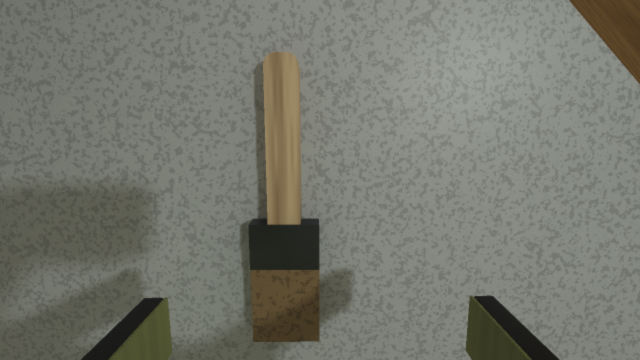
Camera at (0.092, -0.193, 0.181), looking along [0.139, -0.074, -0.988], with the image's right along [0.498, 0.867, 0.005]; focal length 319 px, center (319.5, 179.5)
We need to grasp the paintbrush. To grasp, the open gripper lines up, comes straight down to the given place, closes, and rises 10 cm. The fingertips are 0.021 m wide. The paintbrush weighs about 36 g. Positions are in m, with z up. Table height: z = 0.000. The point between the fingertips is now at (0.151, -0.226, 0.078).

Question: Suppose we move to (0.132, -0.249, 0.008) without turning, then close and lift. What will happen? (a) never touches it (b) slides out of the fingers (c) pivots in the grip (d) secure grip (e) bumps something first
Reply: d

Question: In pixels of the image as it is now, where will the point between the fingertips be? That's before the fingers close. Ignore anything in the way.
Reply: (267, 240)

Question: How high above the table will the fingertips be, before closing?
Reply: 0.008 m
